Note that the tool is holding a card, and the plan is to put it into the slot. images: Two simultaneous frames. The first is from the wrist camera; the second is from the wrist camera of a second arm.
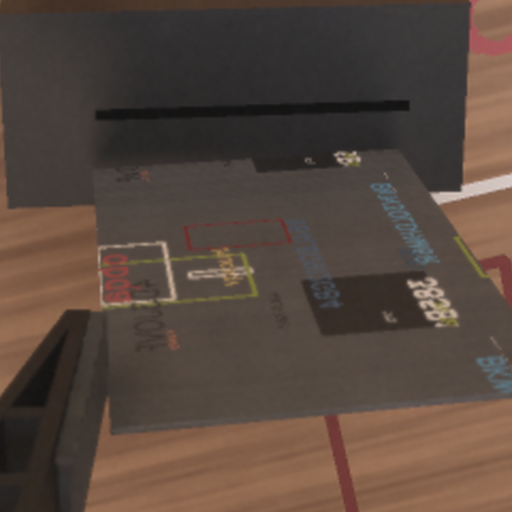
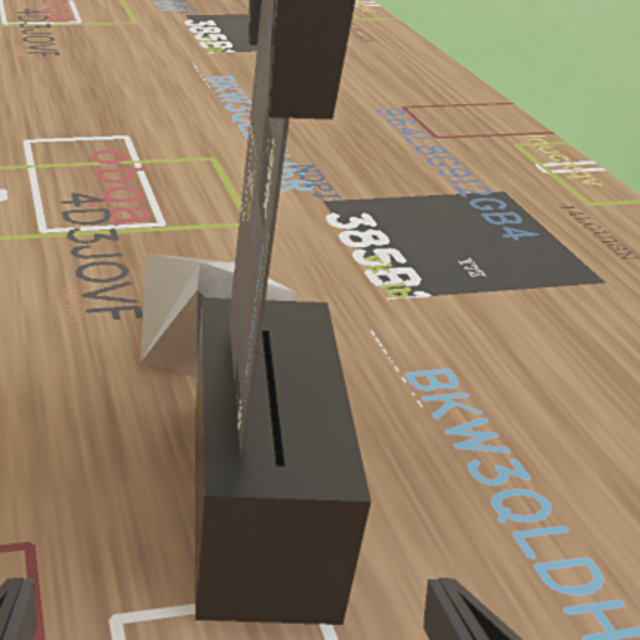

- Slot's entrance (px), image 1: [253, 110]
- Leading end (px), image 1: [247, 161]
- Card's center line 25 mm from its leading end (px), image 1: [267, 214]
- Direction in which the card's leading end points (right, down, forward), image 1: [-0.14, -0.28, 0.95]
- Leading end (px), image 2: [236, 381]
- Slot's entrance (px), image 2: [272, 391]
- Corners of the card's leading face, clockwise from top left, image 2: [229, 321], [232, 321], [244, 453], [240, 453]
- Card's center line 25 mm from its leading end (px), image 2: [246, 294]
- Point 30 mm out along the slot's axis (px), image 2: [285, 282]
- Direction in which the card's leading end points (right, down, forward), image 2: [-0.05, 0.75, 0.65]
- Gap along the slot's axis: 1.6 mm
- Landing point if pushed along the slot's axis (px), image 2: [235, 387]
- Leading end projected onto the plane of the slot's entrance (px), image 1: [246, 158]

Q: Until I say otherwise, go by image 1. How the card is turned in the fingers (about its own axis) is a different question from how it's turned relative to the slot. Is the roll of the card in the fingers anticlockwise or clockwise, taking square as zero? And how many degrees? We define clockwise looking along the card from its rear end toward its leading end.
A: 1.4° anticlockwise

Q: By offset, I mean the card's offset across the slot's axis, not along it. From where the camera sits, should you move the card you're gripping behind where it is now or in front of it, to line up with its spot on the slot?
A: In front

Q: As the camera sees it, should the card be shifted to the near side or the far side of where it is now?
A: the near side

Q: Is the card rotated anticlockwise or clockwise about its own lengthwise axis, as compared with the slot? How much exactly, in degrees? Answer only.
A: 1.2° anticlockwise

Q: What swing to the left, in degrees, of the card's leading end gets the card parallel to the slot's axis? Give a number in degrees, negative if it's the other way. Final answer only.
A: -2.4

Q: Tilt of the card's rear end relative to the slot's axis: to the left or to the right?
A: Right
